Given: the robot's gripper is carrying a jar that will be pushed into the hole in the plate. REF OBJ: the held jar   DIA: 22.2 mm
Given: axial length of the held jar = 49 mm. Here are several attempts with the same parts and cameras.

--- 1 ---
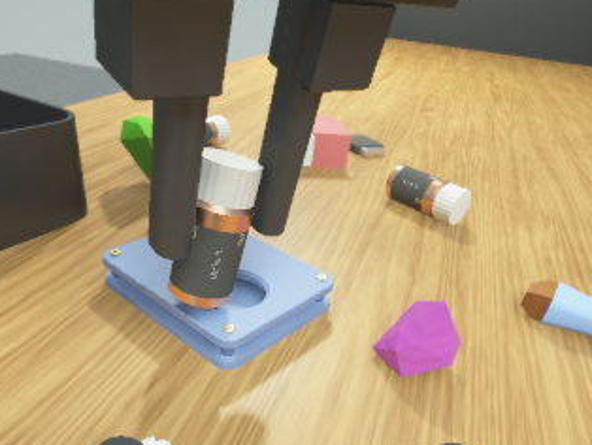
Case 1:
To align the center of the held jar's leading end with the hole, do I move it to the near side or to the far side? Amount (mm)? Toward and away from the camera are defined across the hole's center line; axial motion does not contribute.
12.8 mm to the far side

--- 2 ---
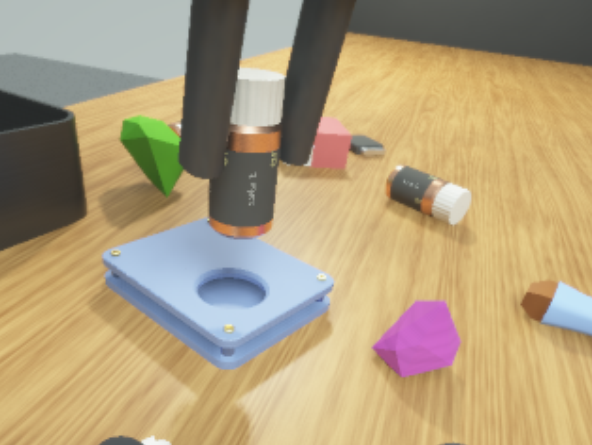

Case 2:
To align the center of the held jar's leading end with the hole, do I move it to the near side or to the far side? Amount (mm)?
1.2 mm to the far side

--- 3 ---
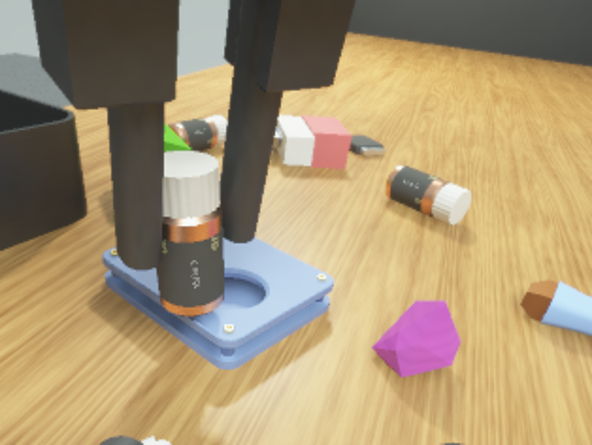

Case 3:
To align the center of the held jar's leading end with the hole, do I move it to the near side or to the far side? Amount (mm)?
14.9 mm to the far side

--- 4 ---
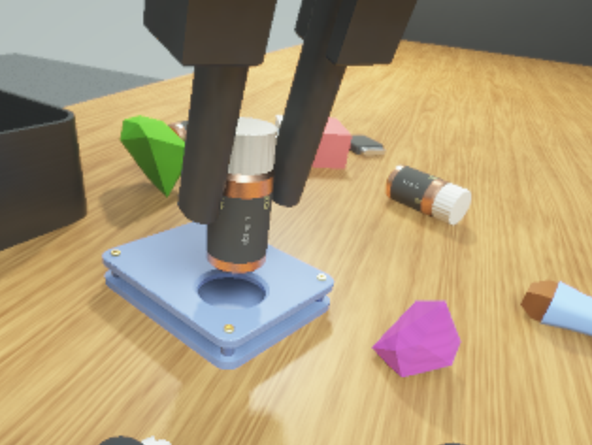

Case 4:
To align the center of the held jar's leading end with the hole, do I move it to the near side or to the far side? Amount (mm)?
1.7 mm to the near side

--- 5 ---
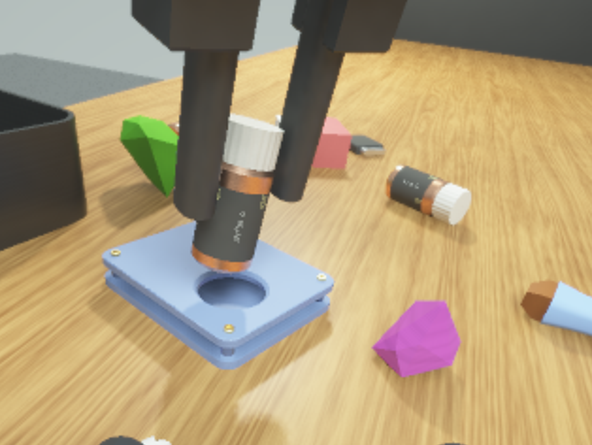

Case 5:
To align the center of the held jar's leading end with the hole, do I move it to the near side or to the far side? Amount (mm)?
2.8 mm to the far side

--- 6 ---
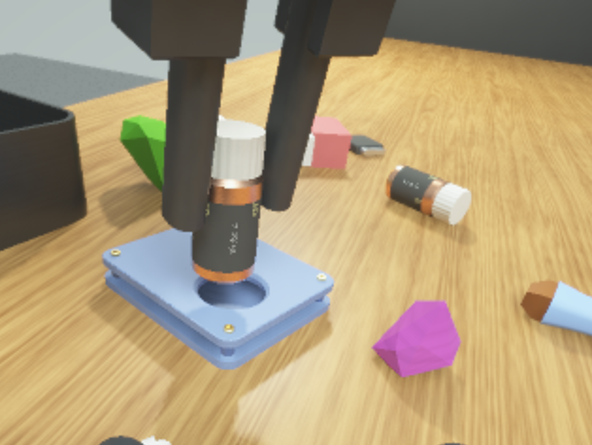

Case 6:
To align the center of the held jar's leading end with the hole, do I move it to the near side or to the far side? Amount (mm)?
6.9 mm to the far side
